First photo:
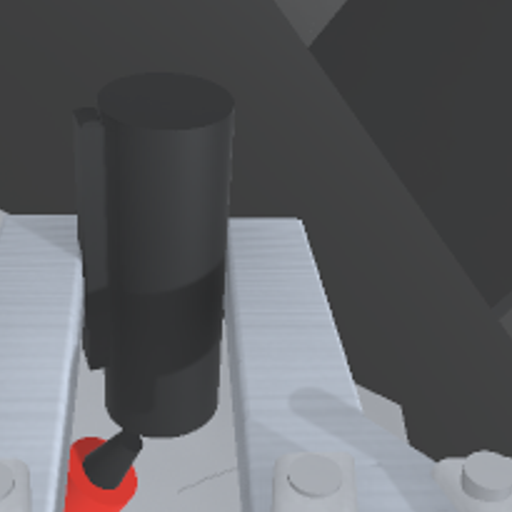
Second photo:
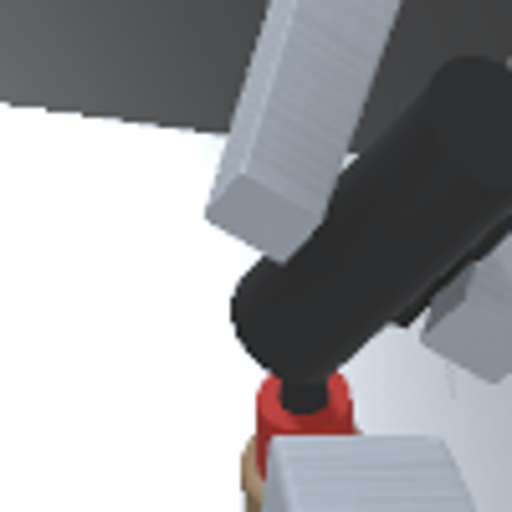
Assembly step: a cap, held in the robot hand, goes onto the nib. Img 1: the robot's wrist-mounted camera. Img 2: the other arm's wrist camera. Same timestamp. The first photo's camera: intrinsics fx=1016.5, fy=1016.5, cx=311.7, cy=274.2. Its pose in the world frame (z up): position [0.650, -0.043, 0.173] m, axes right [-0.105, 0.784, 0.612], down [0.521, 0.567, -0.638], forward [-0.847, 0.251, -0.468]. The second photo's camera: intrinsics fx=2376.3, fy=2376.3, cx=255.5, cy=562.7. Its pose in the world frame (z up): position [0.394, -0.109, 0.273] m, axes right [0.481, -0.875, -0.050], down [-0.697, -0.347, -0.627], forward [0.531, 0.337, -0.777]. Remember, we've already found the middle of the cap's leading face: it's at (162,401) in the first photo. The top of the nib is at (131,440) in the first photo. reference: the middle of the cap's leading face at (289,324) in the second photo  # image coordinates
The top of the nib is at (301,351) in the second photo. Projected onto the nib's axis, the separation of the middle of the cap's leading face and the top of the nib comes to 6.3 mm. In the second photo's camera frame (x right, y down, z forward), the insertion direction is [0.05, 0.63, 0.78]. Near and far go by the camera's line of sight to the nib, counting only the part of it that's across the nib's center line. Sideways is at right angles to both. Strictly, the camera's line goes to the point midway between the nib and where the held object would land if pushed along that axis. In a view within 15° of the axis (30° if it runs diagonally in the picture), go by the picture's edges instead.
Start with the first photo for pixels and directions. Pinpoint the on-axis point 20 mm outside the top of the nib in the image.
(219,346)
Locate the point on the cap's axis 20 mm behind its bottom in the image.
(163,272)
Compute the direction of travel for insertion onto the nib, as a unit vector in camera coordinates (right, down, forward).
[-0.61, 0.64, 0.47]
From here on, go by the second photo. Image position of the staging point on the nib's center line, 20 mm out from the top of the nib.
(294,217)
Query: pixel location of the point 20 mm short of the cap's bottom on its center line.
(378,236)
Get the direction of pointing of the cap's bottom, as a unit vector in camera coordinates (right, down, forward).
[-0.44, 0.37, 0.82]
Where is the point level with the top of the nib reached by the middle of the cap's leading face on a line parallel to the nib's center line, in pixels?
(291,365)
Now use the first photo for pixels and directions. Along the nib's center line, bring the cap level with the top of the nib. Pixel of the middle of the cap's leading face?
(136,429)
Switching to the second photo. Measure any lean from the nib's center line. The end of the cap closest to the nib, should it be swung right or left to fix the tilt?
It should be swung right.
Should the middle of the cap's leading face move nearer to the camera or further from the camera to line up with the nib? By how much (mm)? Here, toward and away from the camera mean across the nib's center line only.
Further, 1.9 mm
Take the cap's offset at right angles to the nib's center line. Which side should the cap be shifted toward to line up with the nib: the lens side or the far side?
the far side
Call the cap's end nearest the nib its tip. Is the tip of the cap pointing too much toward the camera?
No
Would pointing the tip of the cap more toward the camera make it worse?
No
